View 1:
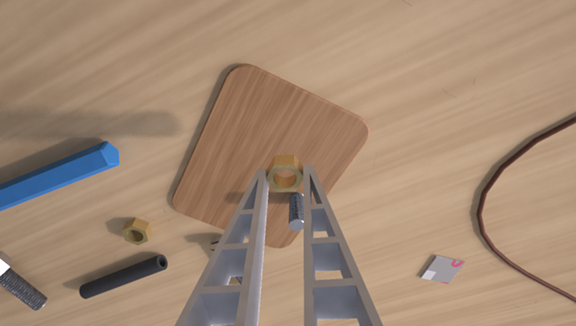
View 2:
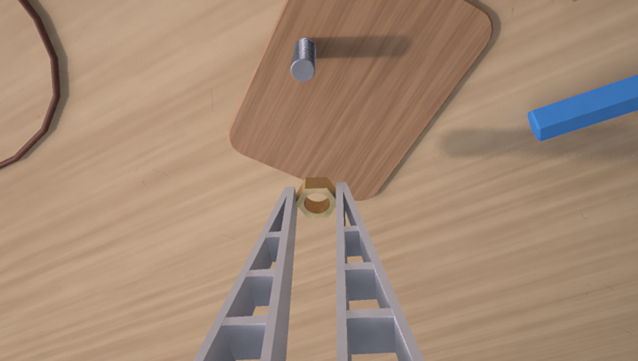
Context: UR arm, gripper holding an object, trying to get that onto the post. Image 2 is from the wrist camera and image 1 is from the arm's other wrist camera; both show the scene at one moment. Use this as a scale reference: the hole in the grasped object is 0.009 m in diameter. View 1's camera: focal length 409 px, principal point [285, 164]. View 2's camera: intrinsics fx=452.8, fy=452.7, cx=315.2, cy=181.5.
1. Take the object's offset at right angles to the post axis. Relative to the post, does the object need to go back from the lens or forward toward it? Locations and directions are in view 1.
Back from the lens, 40 mm.
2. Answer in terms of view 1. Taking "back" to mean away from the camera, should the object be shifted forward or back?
back
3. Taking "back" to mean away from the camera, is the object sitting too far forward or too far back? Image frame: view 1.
too far forward
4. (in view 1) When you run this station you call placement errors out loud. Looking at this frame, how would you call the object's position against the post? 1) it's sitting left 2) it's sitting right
1
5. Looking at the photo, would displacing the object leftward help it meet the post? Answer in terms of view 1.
No
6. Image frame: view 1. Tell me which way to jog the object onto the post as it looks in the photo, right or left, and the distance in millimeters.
Right, 5 millimeters
